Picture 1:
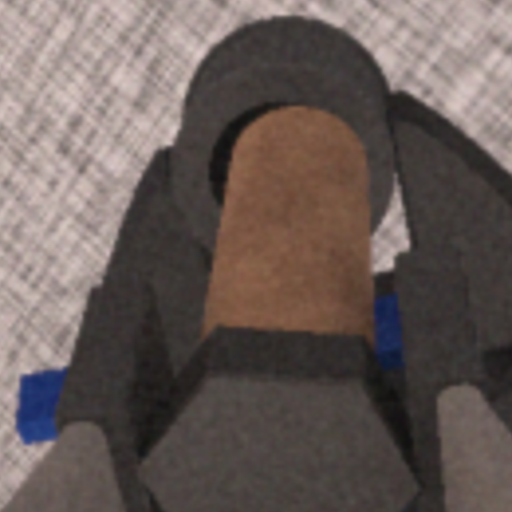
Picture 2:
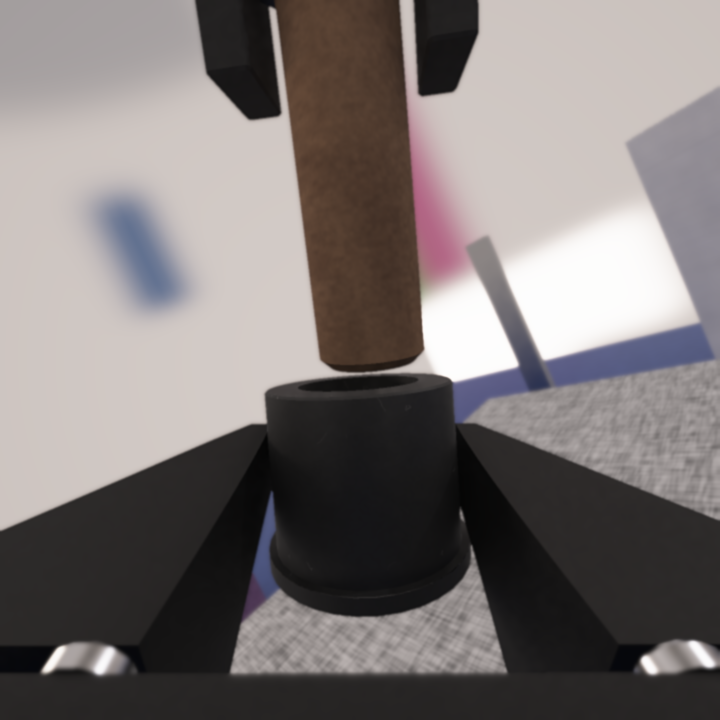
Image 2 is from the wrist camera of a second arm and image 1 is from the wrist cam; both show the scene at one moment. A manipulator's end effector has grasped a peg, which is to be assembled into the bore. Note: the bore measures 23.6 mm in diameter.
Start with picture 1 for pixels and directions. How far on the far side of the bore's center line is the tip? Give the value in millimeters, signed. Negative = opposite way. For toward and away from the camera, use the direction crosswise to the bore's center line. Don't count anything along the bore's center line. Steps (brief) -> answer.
Picture 1: tip at [299, 163], bore at [282, 173]
Picture 2: tip at [372, 362], bore at [358, 382]
Let g be the gap along the axis, d the offset away from picture 1's camera, and s the offset to the right in picture 1
s ≈ 2.5 mm
In picture 1 it looks -1.7 mm out along the axis: 0.3 g + 0.95 d - 0.02 s = -1.7
In picture 2 it looks 3.8 mm out along the axis: 0.99 g - 0.11 d - 0.04 s = 3.8
Solving: g = 3.6 mm, d = -2.9 mm
Final answer: -2.9
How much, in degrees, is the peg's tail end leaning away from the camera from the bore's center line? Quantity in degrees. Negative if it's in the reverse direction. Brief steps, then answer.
If it were straight, the peg would be seen about 17° from end-on
It's seen about 25° from end-on
Its tail end leans 25 - 17 = 8° farther from the camera, so its tip points closer to the camera
Final answer: +8
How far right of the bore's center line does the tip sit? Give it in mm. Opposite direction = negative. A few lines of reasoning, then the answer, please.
Tip at [299, 163], bore at [282, 173]
Gap along the axis ≈ 3.6 mm
Pushed straight in, it lands at [299, 157]
Its miss has a component of 15.5 px right
Scale that way ≈ 6.31 px/mm
Offset = 15.5 / 6.31 = 2.5 mm
Final answer: +2.5
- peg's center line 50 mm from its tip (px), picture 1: [288, 342]
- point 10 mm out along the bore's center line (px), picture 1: [280, 192]
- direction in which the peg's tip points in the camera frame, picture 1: [0.11, -0.31, 0.94]
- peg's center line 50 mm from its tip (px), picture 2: [345, 86]
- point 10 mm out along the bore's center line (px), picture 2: [354, 331]
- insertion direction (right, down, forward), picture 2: [0.07, 1.00, 0.05]
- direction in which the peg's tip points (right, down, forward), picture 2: [0.11, 0.98, 0.19]
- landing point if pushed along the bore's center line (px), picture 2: [373, 380]
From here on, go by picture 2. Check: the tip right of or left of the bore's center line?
right
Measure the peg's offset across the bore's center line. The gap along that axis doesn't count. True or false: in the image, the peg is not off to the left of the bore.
True
